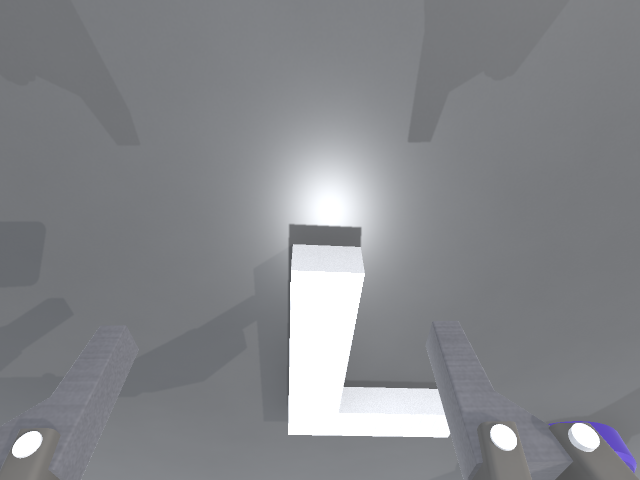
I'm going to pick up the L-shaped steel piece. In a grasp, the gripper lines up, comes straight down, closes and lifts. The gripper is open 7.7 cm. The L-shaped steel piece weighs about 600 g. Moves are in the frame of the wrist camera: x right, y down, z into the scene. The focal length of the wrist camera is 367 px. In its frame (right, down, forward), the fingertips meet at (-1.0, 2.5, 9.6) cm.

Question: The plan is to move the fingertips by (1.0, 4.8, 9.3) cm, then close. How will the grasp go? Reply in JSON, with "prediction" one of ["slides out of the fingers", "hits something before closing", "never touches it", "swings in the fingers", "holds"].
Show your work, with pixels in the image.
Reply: Open fingertips: (244, 384) and (394, 381)
Their height above the table: 0.8 cm
Way in: clear.
The fingers overlap it by 0.7 cm from their tips.
Width at the pads: 2.6 cm
Once gripped, the pads press on it head-on.
Weight: about 600 g
Center of mass: (346, 379), 1.5 cm horizontally from the middle of where it's gripped
The pads can hold that.
Answer: {"prediction": "holds"}

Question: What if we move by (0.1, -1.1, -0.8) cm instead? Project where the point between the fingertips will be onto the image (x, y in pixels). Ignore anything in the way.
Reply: (281, 299)

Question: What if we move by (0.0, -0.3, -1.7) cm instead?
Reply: (272, 342)
